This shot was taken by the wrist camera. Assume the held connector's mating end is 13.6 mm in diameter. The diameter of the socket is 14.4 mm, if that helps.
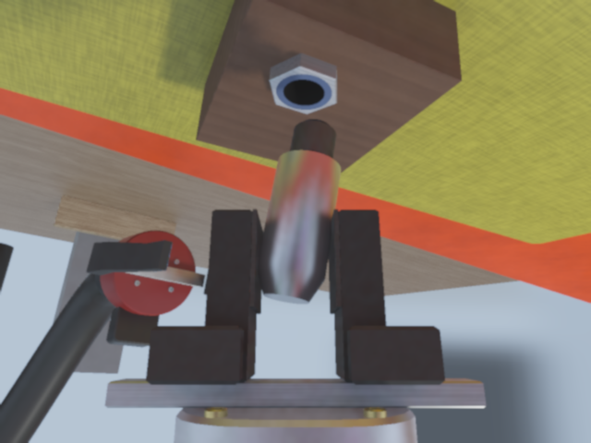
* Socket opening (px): (303,93)
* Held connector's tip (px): (316,127)
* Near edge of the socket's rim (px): (304,79)
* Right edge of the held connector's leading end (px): (330,129)
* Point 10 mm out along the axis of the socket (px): (302,118)
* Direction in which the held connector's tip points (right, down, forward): [0.17, -0.93, 0.33]
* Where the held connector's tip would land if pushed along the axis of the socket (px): (318,83)
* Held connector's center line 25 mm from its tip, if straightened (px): (312,200)
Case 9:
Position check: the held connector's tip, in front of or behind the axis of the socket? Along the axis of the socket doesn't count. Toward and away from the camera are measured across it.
In front
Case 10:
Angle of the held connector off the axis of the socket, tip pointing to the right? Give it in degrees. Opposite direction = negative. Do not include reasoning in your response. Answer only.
+6
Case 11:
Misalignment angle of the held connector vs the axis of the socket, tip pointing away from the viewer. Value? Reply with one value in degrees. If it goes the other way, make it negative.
0
